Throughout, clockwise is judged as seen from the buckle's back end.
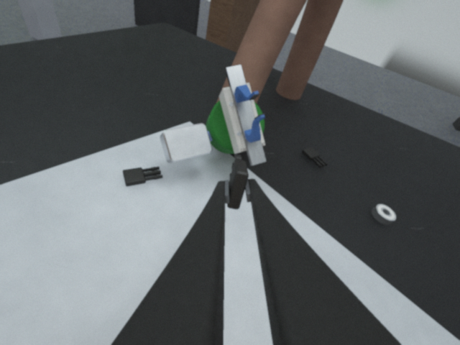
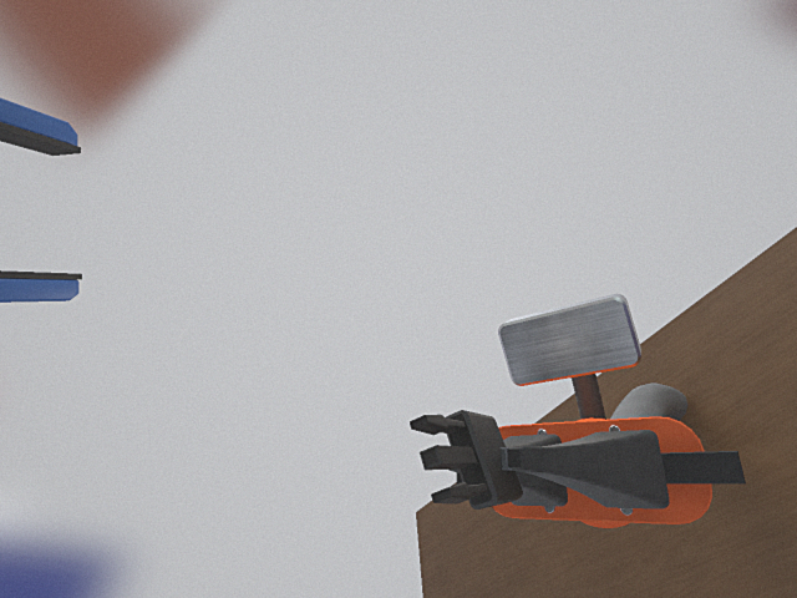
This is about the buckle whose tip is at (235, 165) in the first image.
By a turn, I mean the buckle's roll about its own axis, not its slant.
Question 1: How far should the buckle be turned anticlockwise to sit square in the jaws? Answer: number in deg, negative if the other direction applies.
18
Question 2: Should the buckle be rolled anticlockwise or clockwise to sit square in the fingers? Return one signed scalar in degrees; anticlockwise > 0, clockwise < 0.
18
